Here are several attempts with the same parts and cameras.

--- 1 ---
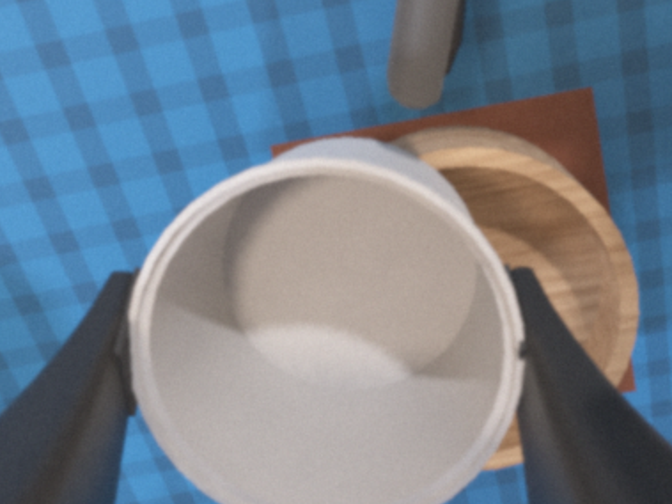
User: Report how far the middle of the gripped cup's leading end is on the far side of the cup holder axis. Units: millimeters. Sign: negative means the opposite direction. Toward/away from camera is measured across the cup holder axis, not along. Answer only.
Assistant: -12

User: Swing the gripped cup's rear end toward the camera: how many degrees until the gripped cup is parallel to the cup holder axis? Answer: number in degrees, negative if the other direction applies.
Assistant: 0
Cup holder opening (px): [468, 315]
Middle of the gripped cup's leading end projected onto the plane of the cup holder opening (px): [349, 262]

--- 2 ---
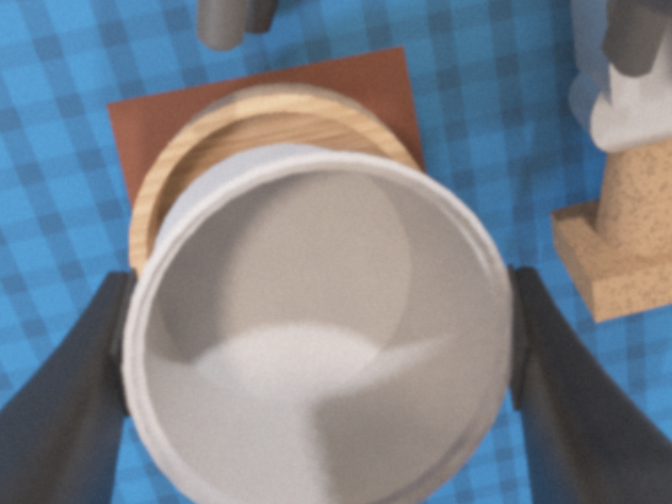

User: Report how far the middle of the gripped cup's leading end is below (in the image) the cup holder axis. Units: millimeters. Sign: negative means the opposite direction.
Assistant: -1

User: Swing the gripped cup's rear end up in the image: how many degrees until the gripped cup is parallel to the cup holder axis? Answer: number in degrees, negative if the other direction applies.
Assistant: -1
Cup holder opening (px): [286, 249]
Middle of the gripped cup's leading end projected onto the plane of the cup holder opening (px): [286, 243]

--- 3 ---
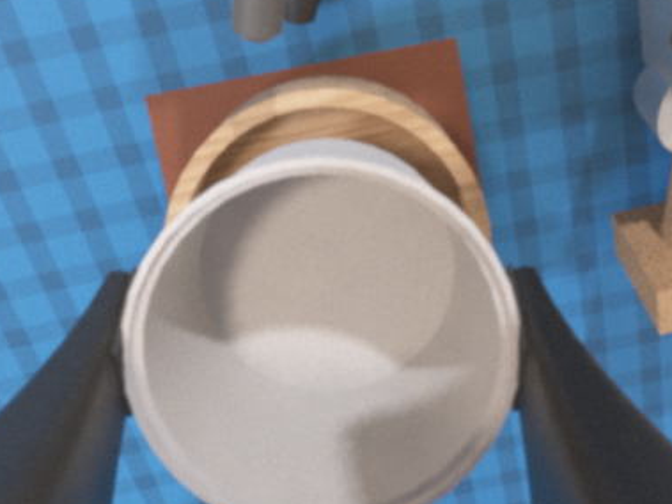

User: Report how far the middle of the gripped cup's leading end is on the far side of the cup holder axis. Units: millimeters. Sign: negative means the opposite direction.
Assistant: 0

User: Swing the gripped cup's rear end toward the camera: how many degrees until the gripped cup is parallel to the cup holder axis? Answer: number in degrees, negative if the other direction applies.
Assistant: 0
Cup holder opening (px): [328, 252]
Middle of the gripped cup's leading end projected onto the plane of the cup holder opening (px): [328, 252]

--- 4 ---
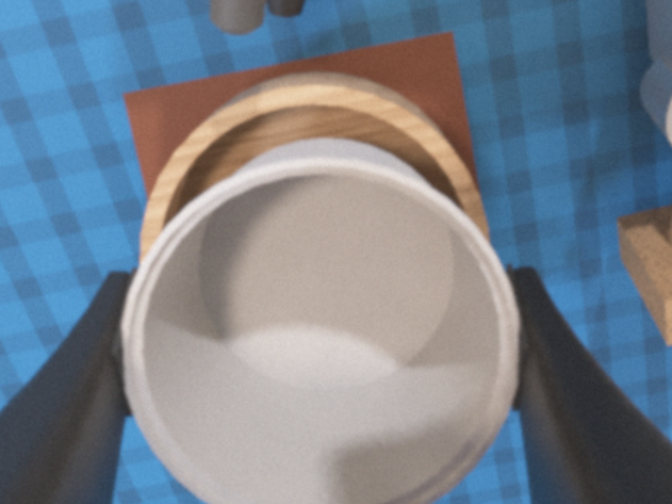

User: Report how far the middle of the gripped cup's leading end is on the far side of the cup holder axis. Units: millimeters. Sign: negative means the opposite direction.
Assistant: 2

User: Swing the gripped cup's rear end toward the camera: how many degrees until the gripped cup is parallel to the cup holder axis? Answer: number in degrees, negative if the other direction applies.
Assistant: 0
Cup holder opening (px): [316, 259]
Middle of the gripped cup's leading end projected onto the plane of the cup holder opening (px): [326, 268]

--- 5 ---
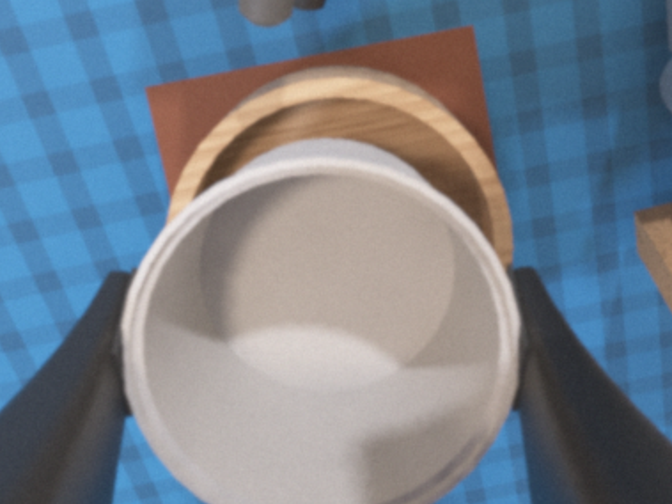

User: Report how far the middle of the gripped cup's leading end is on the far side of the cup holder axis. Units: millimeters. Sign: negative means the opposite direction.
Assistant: 3

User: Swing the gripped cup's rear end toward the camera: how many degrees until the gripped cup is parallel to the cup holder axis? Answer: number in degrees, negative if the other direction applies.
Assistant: 0
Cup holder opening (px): [340, 251]
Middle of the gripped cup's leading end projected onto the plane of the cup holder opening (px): [327, 267]
